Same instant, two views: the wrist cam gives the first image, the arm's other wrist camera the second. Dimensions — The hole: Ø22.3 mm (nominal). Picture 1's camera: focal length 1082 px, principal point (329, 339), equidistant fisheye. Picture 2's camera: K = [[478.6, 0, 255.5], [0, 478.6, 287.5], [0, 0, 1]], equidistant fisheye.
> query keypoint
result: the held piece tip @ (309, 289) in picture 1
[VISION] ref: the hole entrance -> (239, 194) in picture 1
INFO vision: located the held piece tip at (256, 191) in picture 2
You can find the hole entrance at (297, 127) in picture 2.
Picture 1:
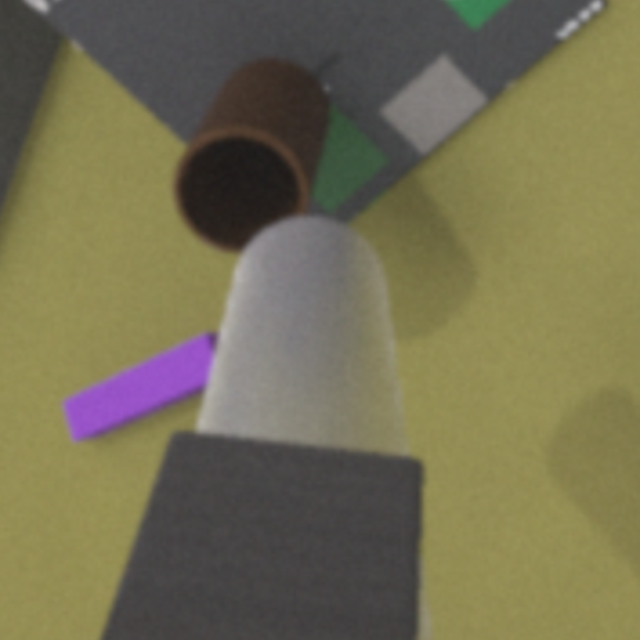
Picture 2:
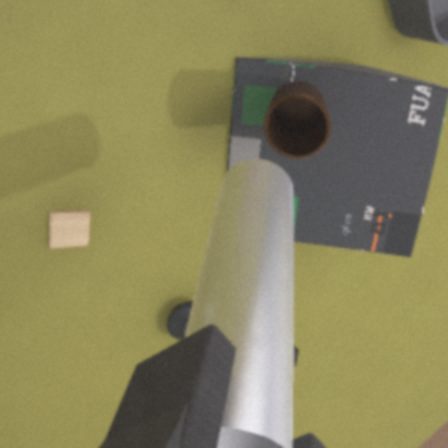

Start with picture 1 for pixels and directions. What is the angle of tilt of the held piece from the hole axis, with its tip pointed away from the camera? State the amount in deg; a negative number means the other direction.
10

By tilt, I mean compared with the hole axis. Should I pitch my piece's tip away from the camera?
No.

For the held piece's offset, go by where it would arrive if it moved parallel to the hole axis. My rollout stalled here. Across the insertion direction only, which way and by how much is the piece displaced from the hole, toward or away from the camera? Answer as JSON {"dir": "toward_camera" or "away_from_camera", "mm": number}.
{"dir": "toward_camera", "mm": 6.9}

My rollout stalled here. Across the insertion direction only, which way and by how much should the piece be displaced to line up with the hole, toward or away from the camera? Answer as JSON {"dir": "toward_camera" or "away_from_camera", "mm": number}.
{"dir": "away_from_camera", "mm": 6.9}
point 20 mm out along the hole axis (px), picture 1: (219, 243)
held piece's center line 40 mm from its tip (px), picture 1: (303, 412)
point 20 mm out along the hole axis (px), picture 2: (296, 139)
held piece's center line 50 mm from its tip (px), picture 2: (243, 304)
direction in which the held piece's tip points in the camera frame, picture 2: [0.06, -0.66, 0.75]
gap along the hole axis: 38.0 mm
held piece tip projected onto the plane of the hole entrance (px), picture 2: (265, 157)
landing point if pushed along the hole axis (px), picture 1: (332, 186)

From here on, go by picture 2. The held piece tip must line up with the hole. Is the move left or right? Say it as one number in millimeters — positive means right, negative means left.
11.5

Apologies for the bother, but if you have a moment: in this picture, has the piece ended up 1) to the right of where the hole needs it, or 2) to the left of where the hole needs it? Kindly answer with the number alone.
2
